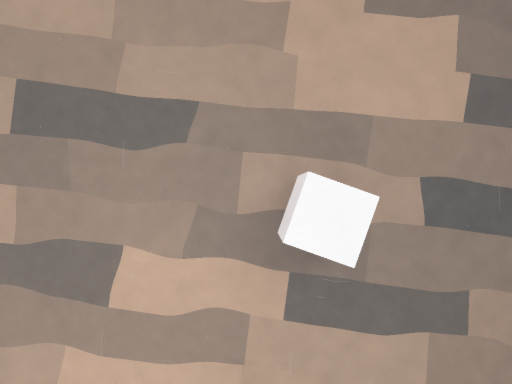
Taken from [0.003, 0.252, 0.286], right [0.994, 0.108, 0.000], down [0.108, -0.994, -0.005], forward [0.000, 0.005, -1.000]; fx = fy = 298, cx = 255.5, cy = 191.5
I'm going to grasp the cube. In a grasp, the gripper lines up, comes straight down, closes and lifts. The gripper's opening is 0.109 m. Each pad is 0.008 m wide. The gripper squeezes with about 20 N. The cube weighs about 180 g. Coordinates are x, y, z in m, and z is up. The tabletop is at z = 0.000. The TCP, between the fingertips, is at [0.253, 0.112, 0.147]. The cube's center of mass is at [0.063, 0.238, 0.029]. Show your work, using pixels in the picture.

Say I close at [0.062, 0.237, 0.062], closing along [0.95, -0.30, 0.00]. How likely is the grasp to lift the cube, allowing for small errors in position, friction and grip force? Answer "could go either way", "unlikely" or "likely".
Open fingertips: [264, 192] and [396, 250]
Their height above the table: 0.062 m
Way in: clear.
Between the pads: nothing. They close 0.004 m short of it.
Answer: unlikely
